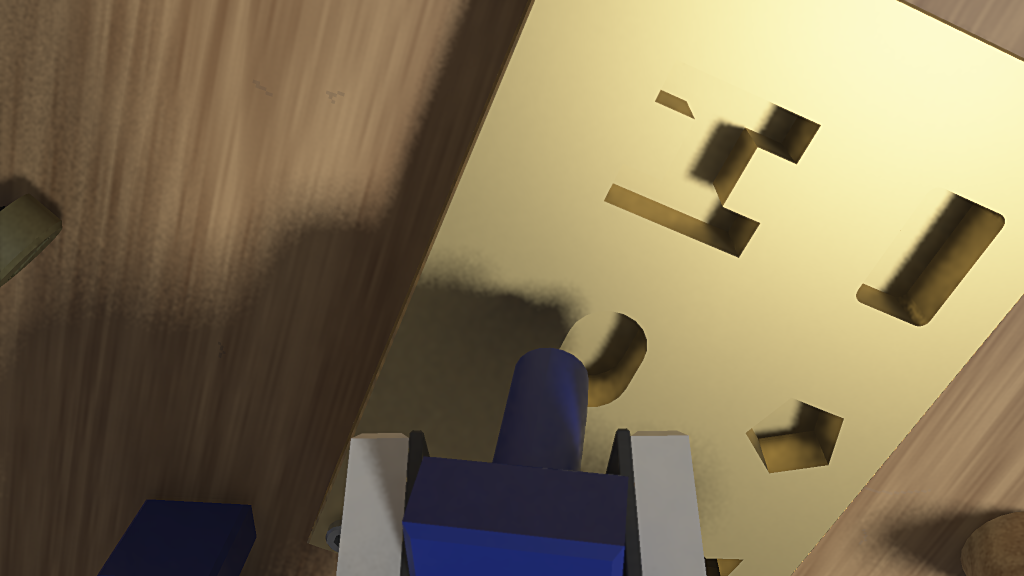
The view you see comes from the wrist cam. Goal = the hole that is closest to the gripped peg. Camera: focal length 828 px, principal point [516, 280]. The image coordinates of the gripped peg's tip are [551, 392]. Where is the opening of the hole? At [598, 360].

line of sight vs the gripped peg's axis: 42 deg
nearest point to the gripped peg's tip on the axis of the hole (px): [601, 411]
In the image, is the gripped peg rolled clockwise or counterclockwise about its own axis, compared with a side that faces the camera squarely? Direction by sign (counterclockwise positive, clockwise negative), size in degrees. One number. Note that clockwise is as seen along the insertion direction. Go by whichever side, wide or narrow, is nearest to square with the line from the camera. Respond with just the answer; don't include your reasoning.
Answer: 8
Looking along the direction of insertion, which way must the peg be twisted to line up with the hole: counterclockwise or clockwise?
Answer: clockwise
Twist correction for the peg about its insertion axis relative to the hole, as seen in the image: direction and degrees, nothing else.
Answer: clockwise 24°
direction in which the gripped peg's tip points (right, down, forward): [0.15, -0.56, 0.82]
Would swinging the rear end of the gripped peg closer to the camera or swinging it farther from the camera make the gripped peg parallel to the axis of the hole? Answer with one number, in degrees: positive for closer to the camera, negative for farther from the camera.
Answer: 7
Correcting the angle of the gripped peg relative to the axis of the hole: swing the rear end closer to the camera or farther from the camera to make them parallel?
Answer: closer
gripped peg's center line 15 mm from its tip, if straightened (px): [548, 468]
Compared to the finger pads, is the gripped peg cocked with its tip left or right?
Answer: right
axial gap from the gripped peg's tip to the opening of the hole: 12.4 mm
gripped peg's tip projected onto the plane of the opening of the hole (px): [552, 342]
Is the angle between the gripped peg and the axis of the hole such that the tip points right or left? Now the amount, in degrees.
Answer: 6 deg right
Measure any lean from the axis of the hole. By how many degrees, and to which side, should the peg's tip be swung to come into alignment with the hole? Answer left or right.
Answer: 6 degrees, left
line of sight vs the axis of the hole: 33 deg
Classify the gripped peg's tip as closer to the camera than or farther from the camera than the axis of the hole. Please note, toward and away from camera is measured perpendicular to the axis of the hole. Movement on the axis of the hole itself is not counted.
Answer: closer
